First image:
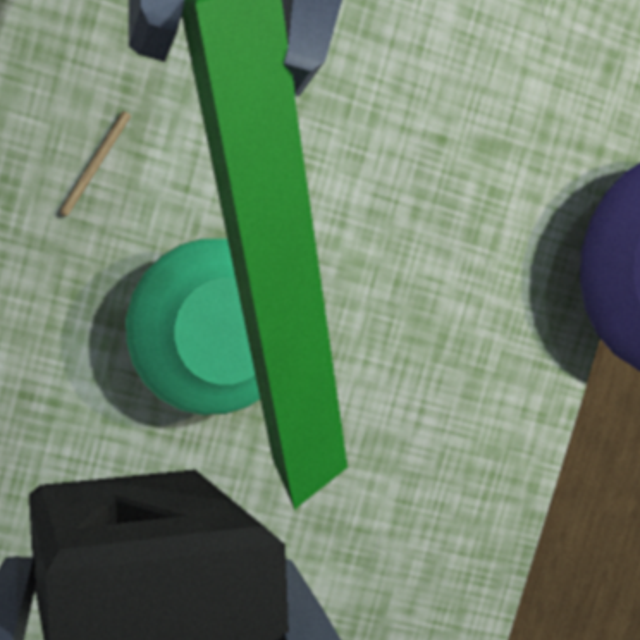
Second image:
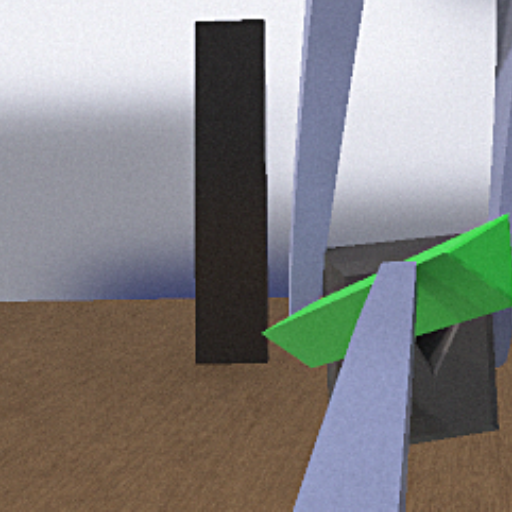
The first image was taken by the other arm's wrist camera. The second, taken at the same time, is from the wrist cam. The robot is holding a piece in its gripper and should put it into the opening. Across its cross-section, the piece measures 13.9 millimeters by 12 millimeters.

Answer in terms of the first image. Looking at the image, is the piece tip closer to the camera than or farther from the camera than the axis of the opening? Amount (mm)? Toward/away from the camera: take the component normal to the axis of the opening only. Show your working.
The first image: leading end at (305, 480), opening at (125, 512)
The second image: leading end at (294, 334), opening at (432, 329)
Let g be the gap along the axis, d the offset away from the first image's camera, and s the offset to the right in the first image
s ≈ 31.9 mm
In the first image it looks 3.9 mm out along the axis: 0.95 g + 0.3 d - 0.04 s = 3.9
In the second image it looks -22.9 mm across the axis (right is positive): -0.83 d - 0.56 s = -22.9
Solving: g = 3.5 mm, d = 6.1 mm
Answer: 6.1 mm farther
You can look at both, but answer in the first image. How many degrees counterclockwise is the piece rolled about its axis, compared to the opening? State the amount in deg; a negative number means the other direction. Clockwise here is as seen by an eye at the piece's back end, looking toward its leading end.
20
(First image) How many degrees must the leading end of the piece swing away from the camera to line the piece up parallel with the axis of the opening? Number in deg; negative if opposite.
-26
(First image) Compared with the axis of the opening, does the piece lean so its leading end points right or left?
right
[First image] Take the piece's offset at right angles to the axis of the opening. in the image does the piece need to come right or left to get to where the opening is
left
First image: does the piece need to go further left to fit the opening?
yes
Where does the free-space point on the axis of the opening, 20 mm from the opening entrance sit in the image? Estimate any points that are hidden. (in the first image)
(120, 400)
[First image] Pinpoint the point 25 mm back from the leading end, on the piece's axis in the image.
(284, 365)
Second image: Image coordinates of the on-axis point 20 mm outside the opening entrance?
(455, 355)
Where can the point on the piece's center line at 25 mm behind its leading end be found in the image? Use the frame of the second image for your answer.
(339, 316)
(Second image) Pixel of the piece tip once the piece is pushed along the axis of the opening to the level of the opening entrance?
(293, 330)
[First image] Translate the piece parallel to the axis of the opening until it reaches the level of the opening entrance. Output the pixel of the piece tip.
(305, 499)
